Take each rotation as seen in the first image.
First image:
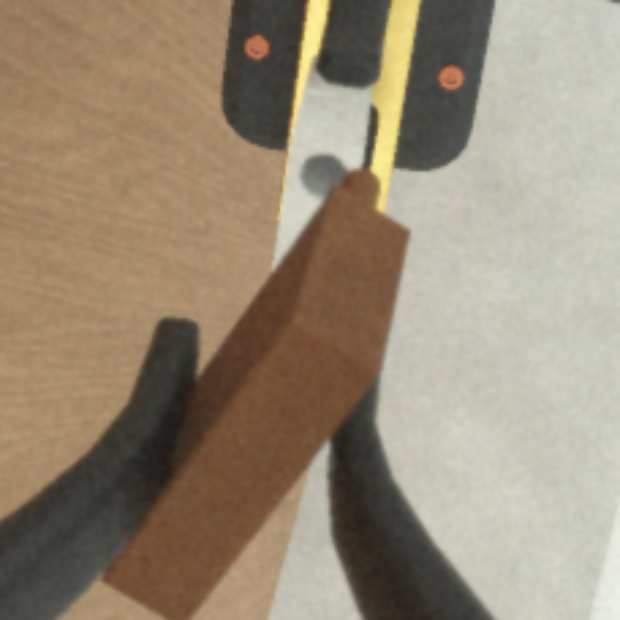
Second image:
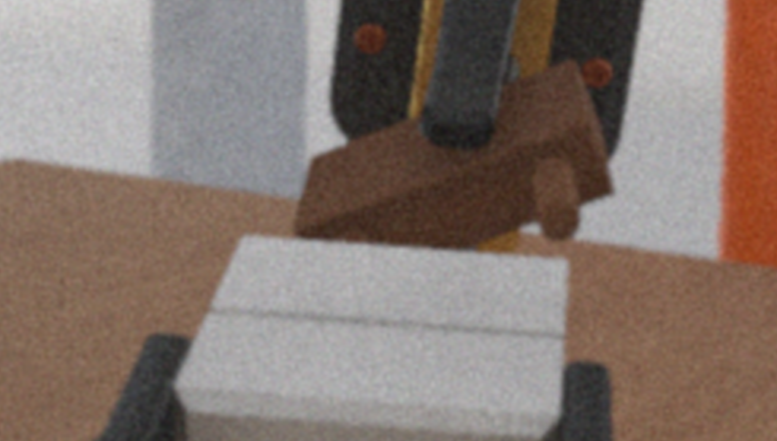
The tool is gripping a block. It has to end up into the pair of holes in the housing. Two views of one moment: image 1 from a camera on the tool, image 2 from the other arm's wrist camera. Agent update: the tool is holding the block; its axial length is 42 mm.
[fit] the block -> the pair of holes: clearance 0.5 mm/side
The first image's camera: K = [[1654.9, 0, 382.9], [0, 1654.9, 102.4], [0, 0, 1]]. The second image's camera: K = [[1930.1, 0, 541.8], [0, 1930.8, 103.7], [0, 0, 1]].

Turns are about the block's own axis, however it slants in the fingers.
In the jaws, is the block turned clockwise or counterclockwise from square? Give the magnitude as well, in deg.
clockwise, 28.8°
